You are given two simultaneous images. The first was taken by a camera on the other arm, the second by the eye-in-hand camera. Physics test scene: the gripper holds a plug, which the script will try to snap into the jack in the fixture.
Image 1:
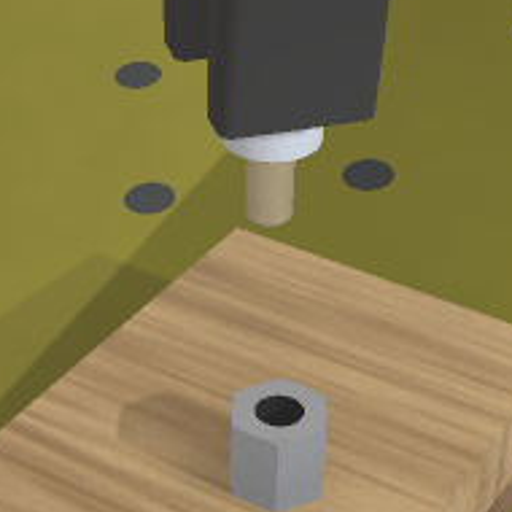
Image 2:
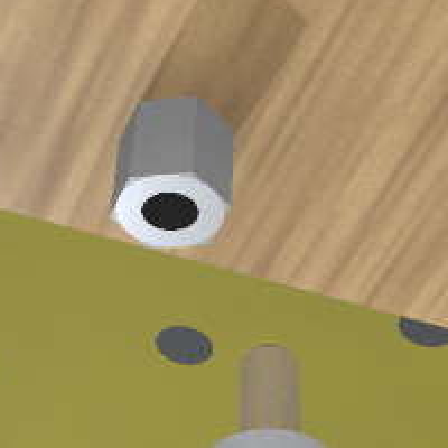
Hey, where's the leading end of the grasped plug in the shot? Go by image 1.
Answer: (268, 218)
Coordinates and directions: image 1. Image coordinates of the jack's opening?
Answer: (279, 411)
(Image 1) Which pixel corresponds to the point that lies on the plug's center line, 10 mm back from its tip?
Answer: (271, 144)
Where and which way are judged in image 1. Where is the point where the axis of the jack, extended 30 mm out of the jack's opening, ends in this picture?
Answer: (289, 199)
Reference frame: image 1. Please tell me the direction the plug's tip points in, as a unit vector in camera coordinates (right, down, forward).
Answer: [0.02, 0.76, 0.65]
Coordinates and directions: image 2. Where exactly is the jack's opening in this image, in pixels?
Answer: (170, 211)
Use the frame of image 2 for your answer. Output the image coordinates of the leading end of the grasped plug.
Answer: (269, 357)
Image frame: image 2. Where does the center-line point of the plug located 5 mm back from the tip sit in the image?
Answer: (269, 405)
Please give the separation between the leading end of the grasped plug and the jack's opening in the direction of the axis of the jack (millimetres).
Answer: 20 mm
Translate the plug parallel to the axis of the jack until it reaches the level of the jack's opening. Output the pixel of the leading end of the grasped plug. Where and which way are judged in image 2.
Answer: (271, 188)
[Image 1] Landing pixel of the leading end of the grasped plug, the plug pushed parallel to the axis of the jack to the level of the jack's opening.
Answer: (263, 355)
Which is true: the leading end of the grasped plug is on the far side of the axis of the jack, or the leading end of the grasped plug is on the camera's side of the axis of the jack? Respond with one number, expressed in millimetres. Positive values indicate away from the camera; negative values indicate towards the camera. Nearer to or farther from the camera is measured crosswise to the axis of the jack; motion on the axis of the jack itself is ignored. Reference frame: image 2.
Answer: -4
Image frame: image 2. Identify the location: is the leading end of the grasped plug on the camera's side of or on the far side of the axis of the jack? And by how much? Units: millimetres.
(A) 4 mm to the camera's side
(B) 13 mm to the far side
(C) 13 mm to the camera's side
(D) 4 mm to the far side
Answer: A
